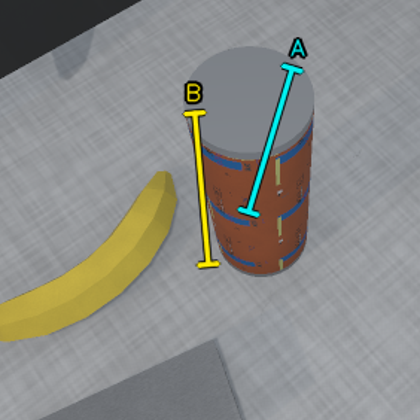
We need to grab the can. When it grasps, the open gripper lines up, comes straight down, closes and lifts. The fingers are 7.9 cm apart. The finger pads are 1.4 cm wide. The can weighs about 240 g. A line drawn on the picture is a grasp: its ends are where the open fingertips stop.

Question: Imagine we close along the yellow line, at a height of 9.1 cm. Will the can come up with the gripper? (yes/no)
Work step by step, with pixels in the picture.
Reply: Open fingertips: (194, 113) and (208, 264)
Way in: clear.
The fingers overlap it by 4.3 cm from their tips.
They meet a corner or a slope.
That's too steep for friction to hold.
Answer: no
